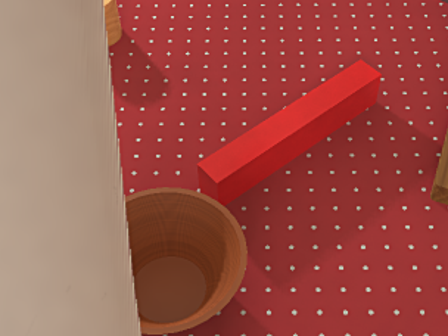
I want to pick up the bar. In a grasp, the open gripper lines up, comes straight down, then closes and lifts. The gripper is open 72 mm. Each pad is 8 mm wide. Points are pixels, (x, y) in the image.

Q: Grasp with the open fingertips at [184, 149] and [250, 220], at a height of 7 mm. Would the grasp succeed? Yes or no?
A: Yes
